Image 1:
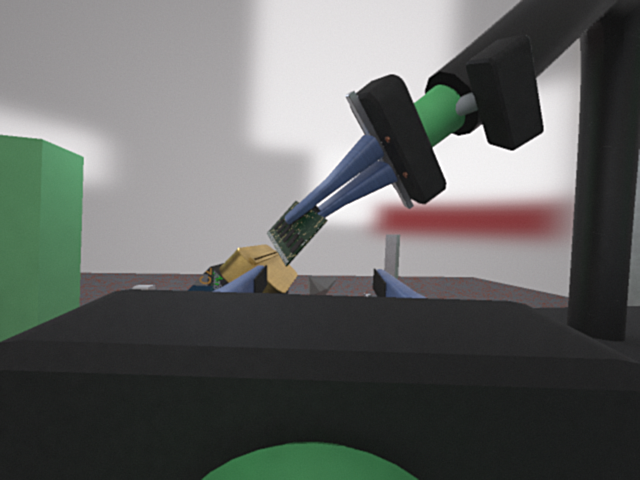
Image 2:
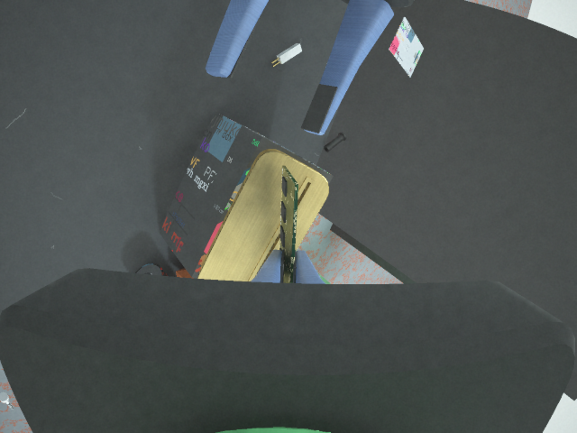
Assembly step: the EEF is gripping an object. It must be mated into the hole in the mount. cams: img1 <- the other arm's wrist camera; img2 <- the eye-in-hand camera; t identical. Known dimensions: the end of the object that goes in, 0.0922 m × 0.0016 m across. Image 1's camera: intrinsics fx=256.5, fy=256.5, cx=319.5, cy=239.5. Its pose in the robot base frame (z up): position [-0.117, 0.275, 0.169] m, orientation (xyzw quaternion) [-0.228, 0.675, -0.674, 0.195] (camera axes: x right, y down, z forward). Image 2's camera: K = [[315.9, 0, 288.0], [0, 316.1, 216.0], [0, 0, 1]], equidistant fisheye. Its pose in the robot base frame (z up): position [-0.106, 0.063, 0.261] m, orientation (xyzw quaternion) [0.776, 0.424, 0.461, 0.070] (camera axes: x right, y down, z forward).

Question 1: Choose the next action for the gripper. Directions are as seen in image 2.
Tilt the object's rear end 2.8° closer to the camera, pivoting on its leading end. Turn it 27.0° clockwise, as seen from its rear end. Shift the object 5 mm left and 6 mm farther from the camera. Then push it straight in.

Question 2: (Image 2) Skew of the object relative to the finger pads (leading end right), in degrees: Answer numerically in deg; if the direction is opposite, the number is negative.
-8.3
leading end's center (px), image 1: (274, 247)
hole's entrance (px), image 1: (267, 255)
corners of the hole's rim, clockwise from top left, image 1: (254, 258), (275, 251), (277, 252), (255, 260)
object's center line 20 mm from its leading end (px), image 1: (289, 230)
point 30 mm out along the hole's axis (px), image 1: (289, 232)
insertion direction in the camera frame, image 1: [-0.69, 0.72, 0.02]
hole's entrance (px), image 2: (274, 244)
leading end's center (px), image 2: (280, 240)
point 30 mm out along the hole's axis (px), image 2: (278, 264)
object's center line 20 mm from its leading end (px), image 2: (284, 255)
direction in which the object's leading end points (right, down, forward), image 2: [-0.13, -0.32, 0.94]
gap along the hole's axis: 12 mm
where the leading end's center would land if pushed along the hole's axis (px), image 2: (279, 234)
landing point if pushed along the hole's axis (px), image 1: (266, 256)

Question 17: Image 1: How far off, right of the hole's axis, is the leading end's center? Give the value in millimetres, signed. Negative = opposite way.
0
